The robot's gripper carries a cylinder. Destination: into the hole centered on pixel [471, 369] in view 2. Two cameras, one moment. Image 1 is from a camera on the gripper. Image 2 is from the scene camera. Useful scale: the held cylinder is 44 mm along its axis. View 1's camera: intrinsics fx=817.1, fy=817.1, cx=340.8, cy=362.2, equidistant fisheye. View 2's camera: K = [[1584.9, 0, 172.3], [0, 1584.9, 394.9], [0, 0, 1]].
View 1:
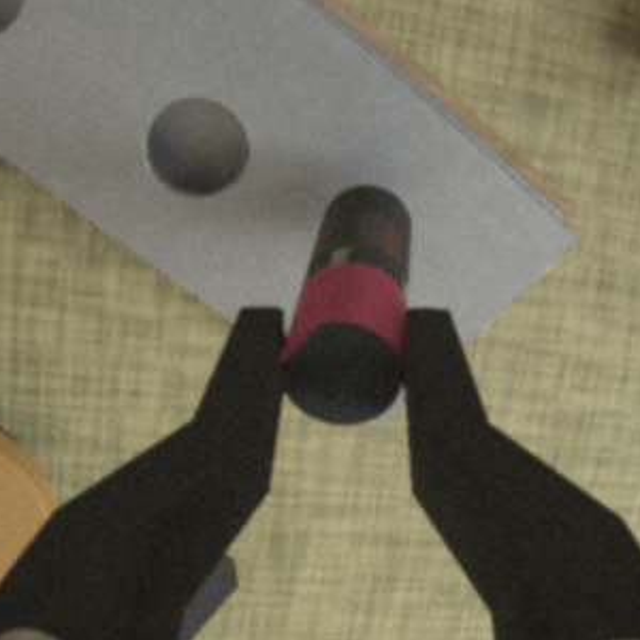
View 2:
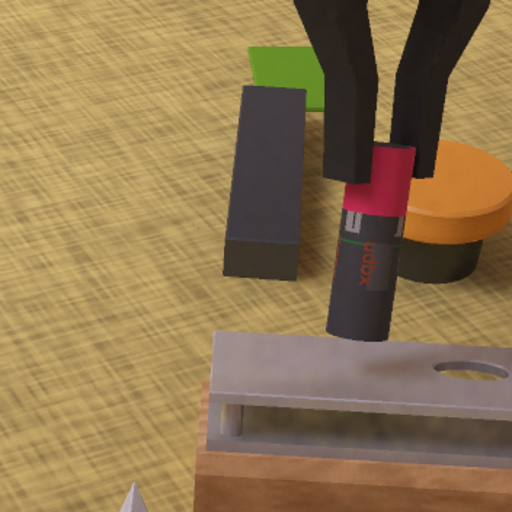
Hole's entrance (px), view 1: x=195, y=149
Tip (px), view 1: x=367, y=226
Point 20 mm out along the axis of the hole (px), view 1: x=170, y=190
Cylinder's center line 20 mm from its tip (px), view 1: x=357, y=282
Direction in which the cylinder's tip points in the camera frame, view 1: [0.10, -0.54, 0.84]
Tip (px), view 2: x=356, y=334
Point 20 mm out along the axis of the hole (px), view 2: x=480, y=287
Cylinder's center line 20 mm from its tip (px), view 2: x=368, y=249
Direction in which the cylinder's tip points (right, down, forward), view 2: [-0.11, 0.96, 0.24]
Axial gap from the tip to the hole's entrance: 9.8 mm
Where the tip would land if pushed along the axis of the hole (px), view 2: x=353, y=374
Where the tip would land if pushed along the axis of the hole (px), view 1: x=366, y=204
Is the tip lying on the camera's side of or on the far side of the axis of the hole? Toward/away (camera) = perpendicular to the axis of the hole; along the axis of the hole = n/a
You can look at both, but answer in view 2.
Camera's side
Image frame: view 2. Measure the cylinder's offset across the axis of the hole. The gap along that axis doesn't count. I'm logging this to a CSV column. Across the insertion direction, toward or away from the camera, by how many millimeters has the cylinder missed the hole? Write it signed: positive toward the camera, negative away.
14.7
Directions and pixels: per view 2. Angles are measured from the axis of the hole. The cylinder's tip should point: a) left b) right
b
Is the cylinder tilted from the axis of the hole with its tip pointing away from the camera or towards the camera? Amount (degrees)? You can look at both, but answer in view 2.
3 degrees towards
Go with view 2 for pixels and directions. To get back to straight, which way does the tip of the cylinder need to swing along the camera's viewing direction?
Away from the camera
